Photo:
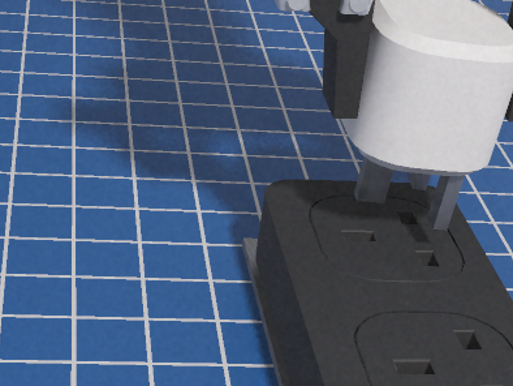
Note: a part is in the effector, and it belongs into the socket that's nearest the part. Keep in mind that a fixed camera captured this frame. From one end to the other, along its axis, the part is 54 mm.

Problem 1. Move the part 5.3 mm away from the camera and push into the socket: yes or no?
No. That move goes the wrong way. Tilt the part's back end 3.3° left, pivoting on its bottom. Shift the part 5.3 mm towards the camera. Then push it straight in.
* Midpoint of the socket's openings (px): (385, 236)
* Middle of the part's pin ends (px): (394, 202)
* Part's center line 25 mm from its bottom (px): (417, 121)
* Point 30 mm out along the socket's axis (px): (406, 140)
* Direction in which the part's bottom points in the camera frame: [-0.17, 0.81, 0.56]
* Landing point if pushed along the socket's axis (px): (388, 227)
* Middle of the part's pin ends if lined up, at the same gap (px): (390, 210)
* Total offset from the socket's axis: 5.3 mm
